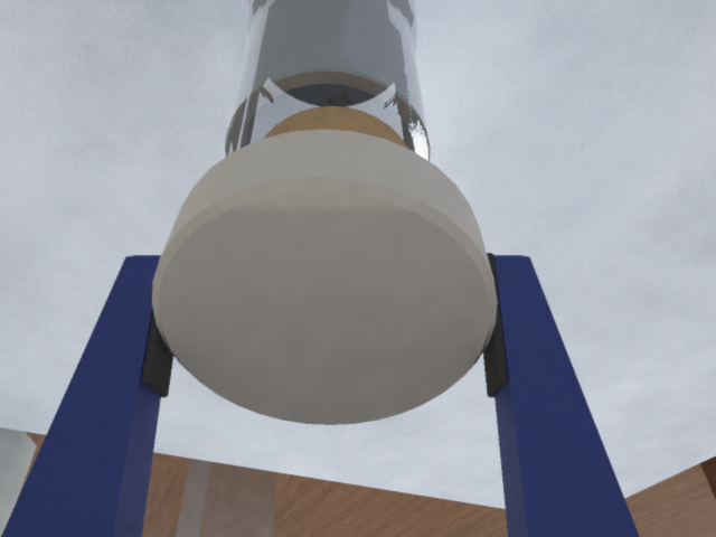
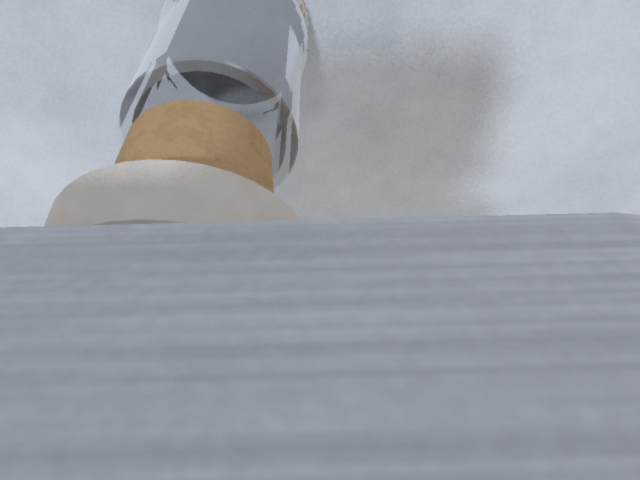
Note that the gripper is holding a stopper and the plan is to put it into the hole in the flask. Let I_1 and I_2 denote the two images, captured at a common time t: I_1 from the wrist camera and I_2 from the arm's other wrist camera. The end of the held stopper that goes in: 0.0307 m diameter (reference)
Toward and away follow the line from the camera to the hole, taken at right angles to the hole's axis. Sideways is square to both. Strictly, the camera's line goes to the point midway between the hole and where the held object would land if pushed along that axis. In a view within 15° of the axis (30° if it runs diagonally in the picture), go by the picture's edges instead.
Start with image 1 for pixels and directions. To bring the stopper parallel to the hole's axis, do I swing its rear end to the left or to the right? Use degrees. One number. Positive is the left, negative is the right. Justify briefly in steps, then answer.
Leading end at (334,183)
30 mm back along its center line: (326,305)
If it were straight, that would be at (331,325)
The difference has a component of 5.0 px to the left
At about 7.5 px/mm, that's 5.0 / 7.5 = 0.7 mm
Its rear end leans asin(0.7 / 30) = 1° that way, so its leading end points to the right
Answer: -1

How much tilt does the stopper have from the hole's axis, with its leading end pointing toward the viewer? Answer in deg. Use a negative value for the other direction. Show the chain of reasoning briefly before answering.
If it were straight, the stopper would be seen about 40° from end-on
It's seen about 32° from end-on
Its rear end leans 40 - 32 = 8° toward the viewer, so its leading end points away from the viewer
Answer: -8
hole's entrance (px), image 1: (328,163)
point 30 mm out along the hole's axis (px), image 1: (324,294)
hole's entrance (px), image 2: (210,142)
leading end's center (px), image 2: (200,158)
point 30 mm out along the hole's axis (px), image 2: (184,246)
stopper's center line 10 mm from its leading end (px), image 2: (194,195)
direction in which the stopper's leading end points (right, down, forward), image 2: [-0.03, -0.80, 0.60]
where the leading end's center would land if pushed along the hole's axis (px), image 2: (204,141)
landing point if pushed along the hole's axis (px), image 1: (334,163)

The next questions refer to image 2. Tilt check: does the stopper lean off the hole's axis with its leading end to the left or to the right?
left

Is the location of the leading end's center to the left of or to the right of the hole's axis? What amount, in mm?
1.1 mm left
